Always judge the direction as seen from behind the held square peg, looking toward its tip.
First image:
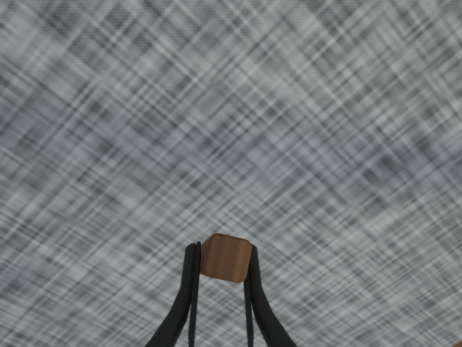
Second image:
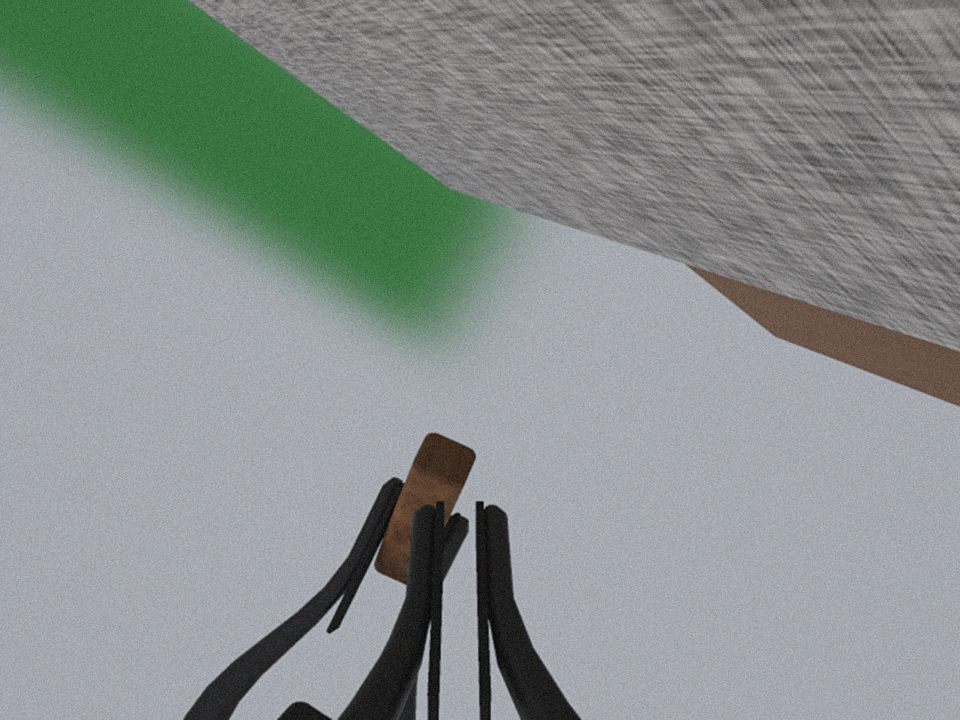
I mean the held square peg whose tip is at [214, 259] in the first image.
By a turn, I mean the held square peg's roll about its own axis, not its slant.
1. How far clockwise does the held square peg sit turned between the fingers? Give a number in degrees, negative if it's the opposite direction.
12

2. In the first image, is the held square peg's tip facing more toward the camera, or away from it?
away

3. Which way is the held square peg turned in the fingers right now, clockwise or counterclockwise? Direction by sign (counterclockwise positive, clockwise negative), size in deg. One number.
-12
